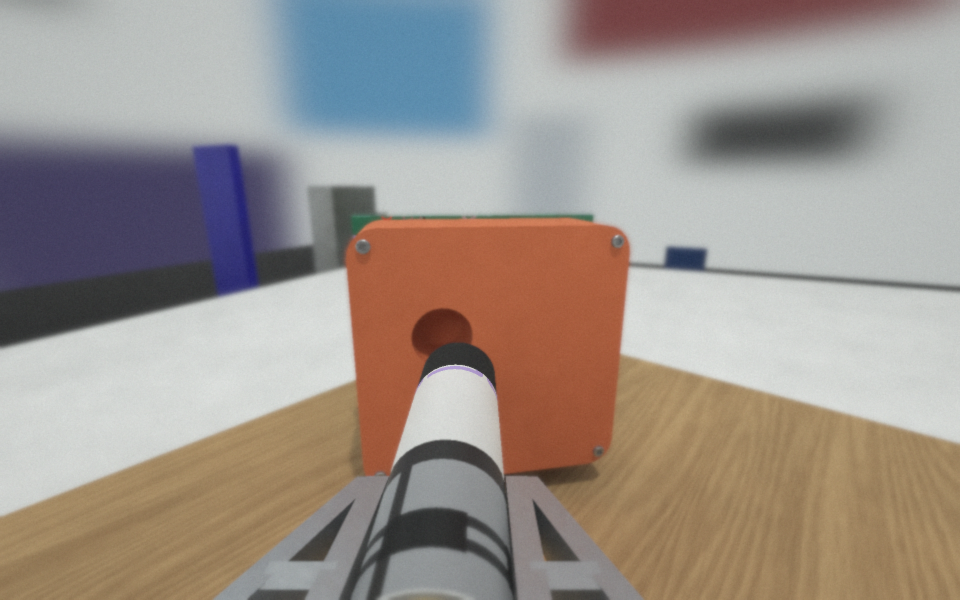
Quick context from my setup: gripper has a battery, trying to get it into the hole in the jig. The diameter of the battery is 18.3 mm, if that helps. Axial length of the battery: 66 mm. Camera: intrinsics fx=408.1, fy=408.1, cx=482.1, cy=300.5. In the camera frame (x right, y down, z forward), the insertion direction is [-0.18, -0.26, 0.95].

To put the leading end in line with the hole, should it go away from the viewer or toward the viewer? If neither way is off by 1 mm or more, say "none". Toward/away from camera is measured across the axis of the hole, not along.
away

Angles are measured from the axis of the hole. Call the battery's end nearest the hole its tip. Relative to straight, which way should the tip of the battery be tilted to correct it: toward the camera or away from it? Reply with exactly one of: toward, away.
toward

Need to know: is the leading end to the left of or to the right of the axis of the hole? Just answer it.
right

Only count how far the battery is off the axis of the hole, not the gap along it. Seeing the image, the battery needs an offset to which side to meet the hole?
The left

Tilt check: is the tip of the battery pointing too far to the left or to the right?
right

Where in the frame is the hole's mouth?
[442, 337]

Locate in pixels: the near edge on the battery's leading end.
[450, 342]

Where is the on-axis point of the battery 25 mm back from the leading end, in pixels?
[452, 432]

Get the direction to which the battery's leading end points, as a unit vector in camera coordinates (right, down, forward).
[-0.01, -0.26, 0.96]

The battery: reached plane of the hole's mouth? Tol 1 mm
no

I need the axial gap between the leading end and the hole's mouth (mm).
34

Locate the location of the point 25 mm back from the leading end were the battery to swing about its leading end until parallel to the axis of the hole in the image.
[475, 431]

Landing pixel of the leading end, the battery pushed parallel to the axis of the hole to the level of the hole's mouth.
[445, 331]
